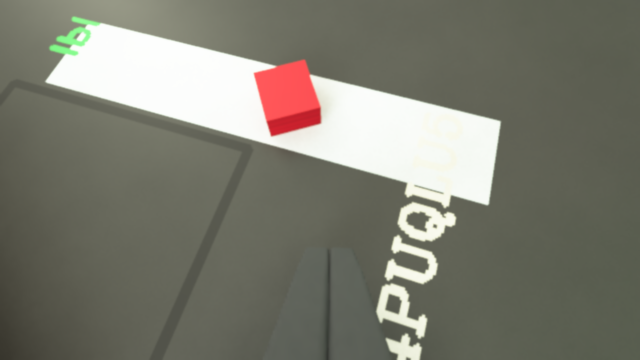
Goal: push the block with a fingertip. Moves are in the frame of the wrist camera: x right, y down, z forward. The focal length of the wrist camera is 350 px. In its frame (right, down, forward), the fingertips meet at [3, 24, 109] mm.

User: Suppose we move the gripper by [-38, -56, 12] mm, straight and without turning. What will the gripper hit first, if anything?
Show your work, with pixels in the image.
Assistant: Path of the gripper's tip: [329, 258] to [217, 89]
Height above the table: 7 mm to 18 mm
Nothing is in the way.
Answer: Nothing

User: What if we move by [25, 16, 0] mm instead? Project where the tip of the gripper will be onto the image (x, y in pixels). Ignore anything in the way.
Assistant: [409, 308]

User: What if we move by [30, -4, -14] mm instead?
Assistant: [442, 254]

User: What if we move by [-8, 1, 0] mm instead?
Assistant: [304, 262]

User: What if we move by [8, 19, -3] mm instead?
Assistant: [357, 322]
